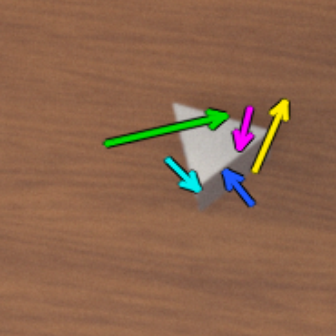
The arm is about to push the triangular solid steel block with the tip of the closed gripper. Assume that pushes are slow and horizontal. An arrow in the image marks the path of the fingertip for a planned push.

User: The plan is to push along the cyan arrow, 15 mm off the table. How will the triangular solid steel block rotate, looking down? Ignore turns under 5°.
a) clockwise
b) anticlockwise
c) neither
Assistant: b
